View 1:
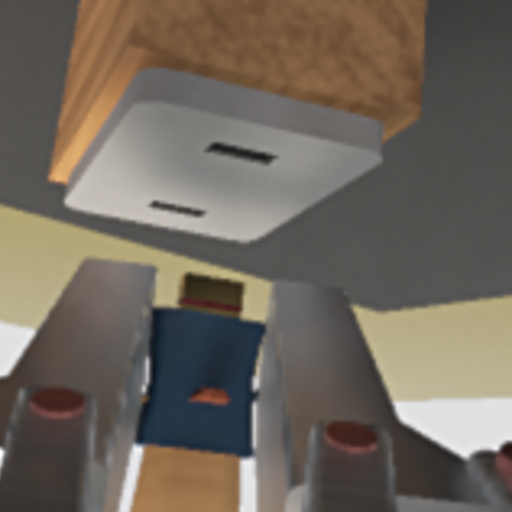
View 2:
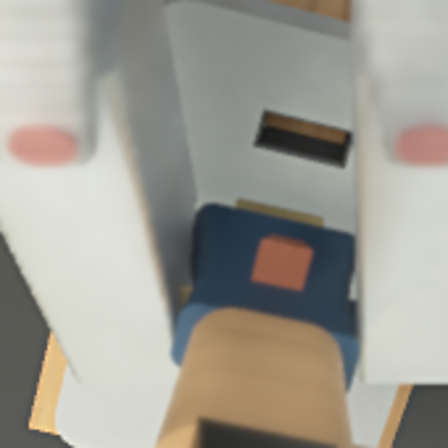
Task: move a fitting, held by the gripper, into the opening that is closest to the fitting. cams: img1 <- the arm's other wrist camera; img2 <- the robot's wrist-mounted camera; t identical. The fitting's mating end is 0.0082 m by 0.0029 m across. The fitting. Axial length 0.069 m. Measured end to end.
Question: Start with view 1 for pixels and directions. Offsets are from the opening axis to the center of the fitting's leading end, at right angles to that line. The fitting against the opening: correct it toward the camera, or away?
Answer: away

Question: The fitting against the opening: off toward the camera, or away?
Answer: toward the camera

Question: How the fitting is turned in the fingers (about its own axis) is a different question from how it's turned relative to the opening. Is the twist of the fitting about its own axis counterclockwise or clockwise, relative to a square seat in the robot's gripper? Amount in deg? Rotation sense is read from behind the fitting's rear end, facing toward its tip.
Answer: clockwise, 14 deg

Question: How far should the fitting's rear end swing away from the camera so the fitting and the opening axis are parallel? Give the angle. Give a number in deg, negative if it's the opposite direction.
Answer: 0

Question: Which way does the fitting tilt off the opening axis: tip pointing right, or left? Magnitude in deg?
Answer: 0 deg

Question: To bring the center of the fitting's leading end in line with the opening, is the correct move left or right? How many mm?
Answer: right, 2 mm
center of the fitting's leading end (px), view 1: (212, 278)
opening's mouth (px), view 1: (241, 153)
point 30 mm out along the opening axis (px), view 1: (217, 368)
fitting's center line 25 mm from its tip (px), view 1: (189, 474)
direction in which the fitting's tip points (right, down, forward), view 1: [0.10, -0.94, 0.33]
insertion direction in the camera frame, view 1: [0.10, -0.94, 0.33]
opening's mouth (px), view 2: (304, 139)
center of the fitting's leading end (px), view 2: (277, 220)
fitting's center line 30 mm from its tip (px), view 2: (260, 406)
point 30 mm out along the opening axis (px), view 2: (294, 293)
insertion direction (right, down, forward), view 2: [0.00, -0.50, 0.87]
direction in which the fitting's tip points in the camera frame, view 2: [0.00, -0.50, 0.87]
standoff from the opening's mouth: 18 mm
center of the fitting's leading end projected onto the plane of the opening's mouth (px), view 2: (284, 130)
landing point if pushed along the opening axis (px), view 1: (227, 149)
